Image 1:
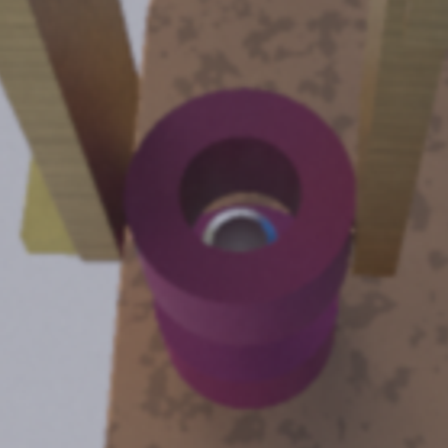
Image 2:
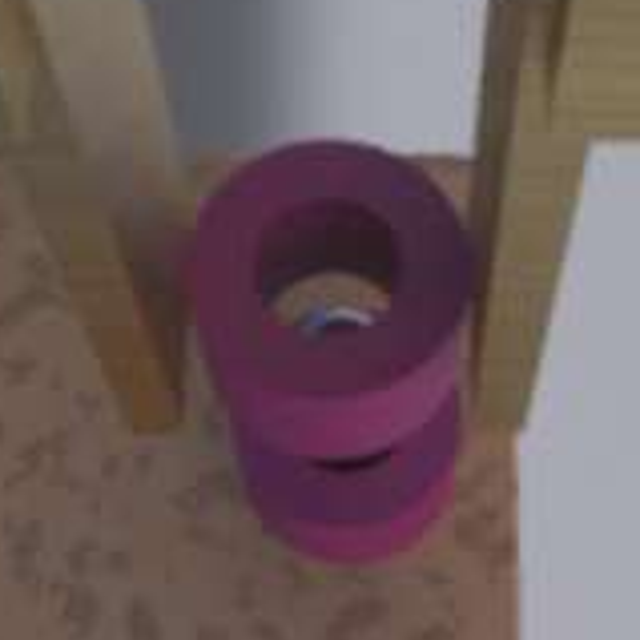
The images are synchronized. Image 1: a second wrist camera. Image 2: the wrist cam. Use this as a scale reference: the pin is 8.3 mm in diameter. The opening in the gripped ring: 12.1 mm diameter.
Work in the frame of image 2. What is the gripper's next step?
It's lined up and straight, so push it straight on.
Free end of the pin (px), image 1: (239, 241)
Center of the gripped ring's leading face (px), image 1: (245, 244)
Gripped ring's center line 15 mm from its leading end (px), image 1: (240, 195)
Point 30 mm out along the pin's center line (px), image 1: (227, 131)
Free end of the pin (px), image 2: (341, 348)
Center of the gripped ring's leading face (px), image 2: (332, 336)
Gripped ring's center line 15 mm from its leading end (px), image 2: (327, 268)
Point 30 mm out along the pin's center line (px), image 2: (330, 201)
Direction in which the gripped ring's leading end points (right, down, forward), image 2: [0.00, 0.20, 0.98]
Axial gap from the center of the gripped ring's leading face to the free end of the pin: 1.0 mm
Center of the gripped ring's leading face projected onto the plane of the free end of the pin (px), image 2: (333, 340)
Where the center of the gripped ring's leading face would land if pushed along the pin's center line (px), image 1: (246, 247)
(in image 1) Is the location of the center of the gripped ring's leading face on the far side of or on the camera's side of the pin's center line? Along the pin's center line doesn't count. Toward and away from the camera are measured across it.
Camera's side
